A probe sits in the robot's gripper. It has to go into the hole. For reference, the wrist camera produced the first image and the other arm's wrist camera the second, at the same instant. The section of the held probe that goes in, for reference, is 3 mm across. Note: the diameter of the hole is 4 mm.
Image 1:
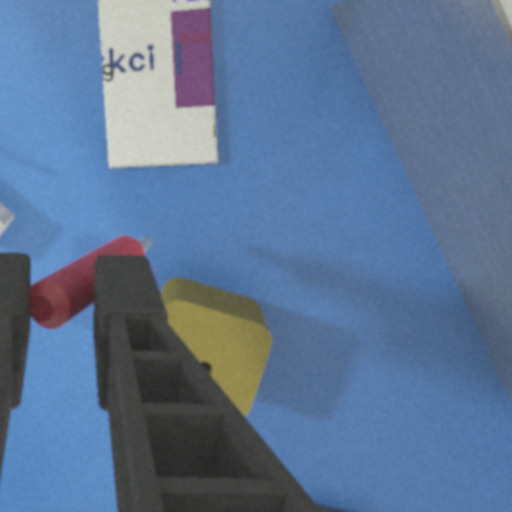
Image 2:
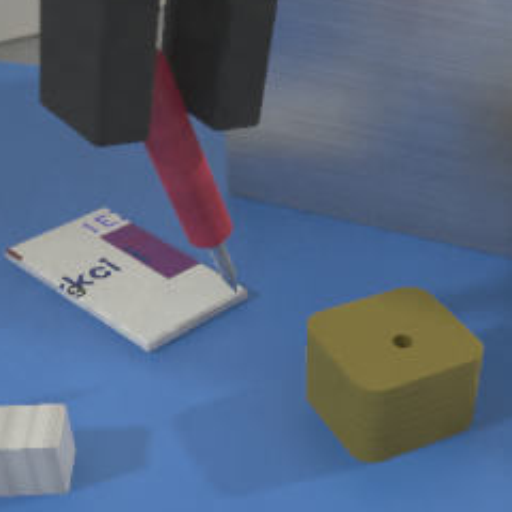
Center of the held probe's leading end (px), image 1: (152,238)
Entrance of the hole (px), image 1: (204,369)
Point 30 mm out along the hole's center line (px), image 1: (211,441)
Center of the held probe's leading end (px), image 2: (235,291)
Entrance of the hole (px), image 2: (402,341)
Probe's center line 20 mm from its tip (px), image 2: (202,214)
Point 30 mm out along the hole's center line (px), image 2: (415,195)
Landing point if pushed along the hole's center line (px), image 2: (235,292)
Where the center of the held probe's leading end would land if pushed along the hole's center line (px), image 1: (152,238)
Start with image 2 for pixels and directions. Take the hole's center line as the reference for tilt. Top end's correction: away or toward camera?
away
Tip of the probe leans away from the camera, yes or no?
Yes
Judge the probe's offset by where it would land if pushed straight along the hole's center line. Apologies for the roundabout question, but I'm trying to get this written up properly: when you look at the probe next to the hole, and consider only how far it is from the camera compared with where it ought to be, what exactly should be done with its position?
Move it closer to the camera
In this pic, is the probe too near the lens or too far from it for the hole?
Too far
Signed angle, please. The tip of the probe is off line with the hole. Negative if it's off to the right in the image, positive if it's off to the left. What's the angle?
-13.7°
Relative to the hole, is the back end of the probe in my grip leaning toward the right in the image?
No
